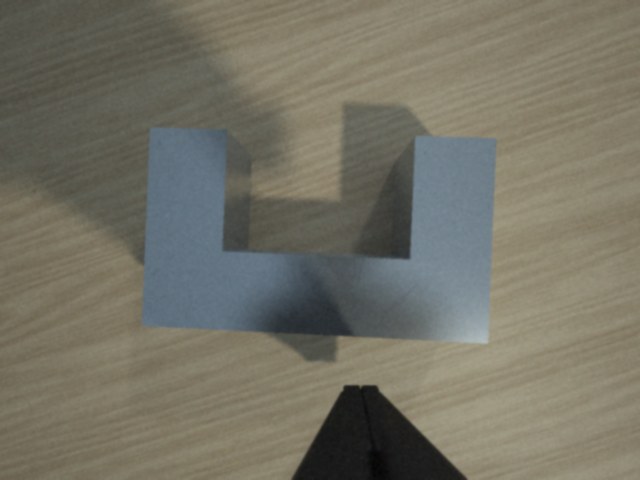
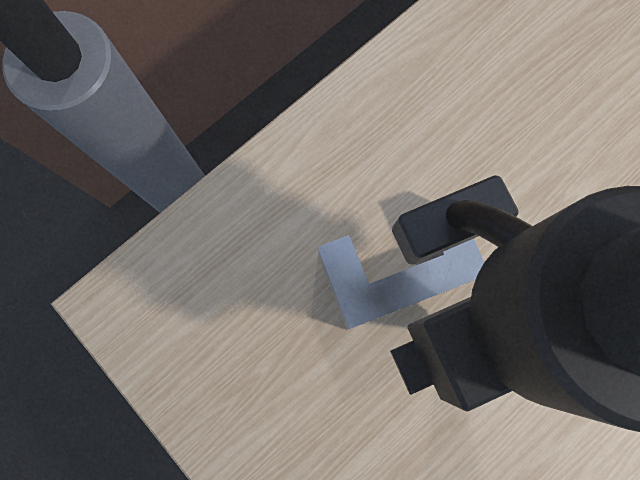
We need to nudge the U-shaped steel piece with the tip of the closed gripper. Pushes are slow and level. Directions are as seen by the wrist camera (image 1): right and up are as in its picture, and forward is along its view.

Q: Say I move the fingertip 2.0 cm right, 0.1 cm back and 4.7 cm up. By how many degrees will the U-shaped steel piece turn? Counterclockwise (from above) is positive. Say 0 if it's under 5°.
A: 22
